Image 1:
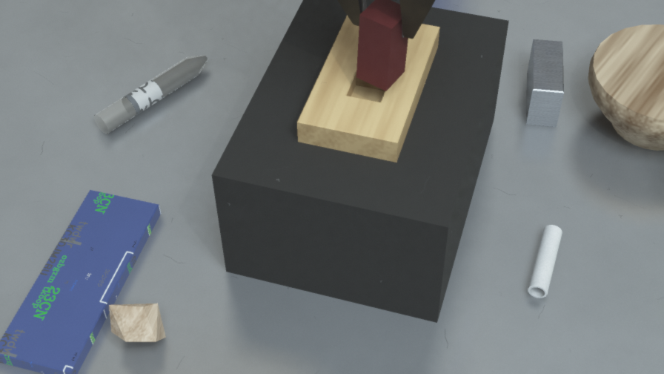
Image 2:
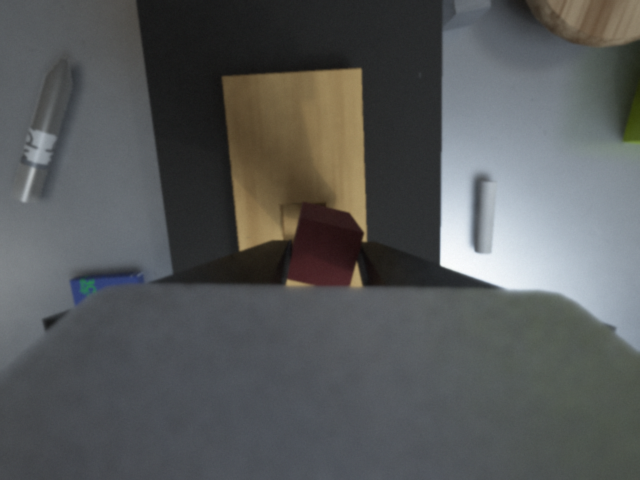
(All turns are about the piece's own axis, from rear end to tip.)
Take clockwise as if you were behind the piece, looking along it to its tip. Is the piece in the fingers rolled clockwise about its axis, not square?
yes

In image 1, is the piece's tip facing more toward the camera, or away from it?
away
